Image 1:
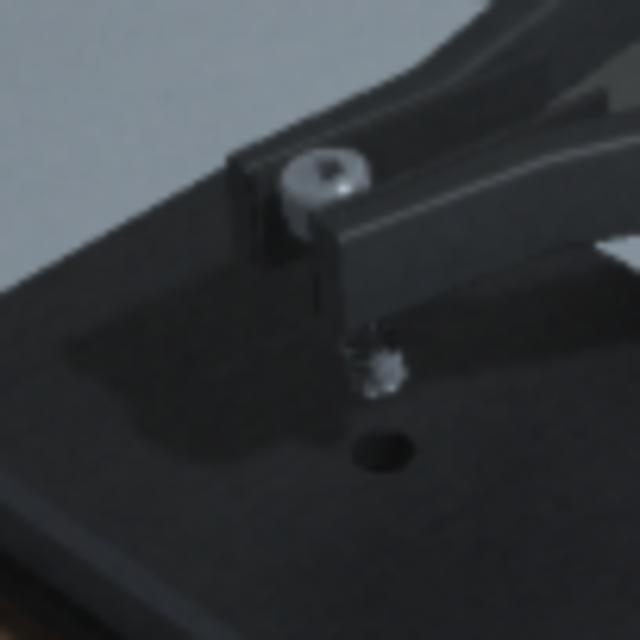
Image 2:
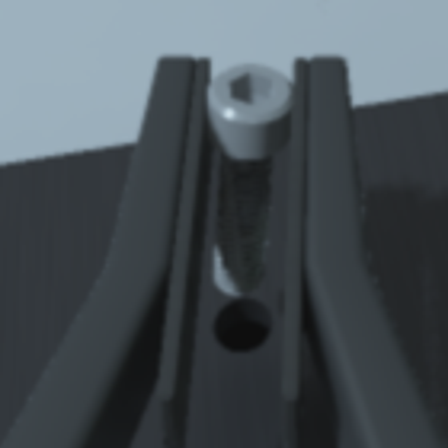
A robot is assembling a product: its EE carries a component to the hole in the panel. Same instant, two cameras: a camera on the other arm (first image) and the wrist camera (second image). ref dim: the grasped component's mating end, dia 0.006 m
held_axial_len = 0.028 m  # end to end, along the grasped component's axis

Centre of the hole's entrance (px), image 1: (382, 451)
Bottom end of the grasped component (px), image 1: (378, 380)
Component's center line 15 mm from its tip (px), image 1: (348, 271)
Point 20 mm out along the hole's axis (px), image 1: (378, 308)
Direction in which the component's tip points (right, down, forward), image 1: [0.19, 0.82, 0.54]
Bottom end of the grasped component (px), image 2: (238, 275)
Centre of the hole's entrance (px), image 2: (242, 324)
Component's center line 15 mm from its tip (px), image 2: (245, 180)
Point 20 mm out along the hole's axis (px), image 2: (227, 223)
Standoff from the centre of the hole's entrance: 10 mm
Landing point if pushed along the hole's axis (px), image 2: (245, 324)
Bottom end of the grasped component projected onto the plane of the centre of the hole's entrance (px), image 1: (380, 450)
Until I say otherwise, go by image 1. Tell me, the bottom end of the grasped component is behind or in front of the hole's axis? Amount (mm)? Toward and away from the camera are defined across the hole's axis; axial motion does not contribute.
0 mm
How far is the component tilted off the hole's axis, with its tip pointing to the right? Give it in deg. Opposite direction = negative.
11
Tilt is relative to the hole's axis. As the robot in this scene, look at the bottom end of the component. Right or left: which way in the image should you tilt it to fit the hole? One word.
left
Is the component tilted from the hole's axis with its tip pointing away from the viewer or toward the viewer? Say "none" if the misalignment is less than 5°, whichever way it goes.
none
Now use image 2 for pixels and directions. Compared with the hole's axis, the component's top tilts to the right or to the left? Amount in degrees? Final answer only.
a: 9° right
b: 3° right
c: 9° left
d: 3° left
a
